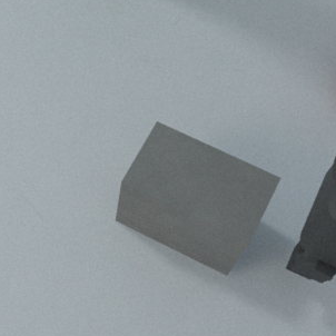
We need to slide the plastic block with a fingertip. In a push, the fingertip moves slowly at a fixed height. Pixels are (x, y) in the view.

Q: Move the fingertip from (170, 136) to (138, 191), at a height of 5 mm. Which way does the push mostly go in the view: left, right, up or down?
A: down

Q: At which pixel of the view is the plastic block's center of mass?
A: (192, 200)

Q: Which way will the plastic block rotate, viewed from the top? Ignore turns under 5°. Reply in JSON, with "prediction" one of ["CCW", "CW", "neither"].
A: {"prediction": "CCW"}
